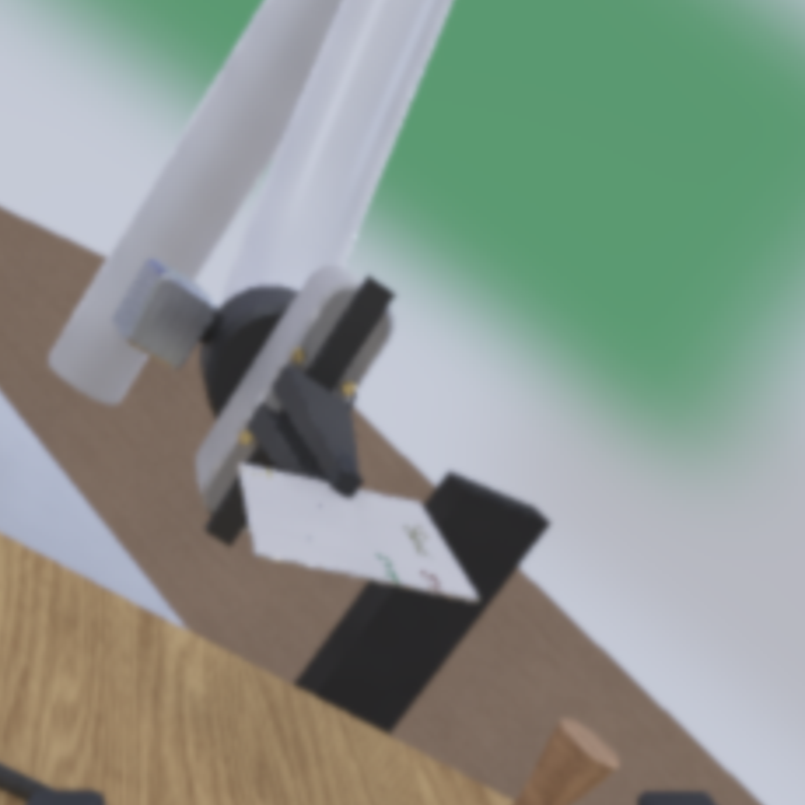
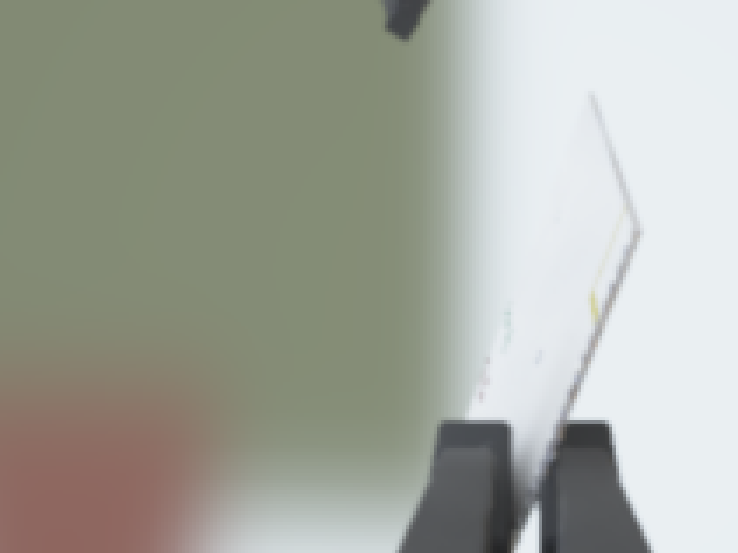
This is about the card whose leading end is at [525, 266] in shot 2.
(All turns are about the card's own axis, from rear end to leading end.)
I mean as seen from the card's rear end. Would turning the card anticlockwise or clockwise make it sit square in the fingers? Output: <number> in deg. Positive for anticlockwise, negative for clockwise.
20
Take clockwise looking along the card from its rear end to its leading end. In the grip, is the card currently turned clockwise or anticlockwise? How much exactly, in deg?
20° clockwise
